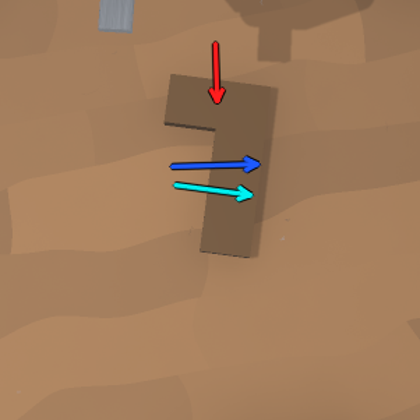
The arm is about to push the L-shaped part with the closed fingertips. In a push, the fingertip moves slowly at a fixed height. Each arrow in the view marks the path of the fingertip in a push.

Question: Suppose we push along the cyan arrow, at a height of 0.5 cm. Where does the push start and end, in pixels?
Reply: From (175, 185) to (250, 195)

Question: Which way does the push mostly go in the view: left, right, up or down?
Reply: right

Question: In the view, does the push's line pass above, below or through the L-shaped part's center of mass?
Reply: Below it

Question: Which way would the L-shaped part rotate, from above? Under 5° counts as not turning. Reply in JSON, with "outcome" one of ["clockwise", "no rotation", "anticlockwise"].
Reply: {"outcome": "anticlockwise"}
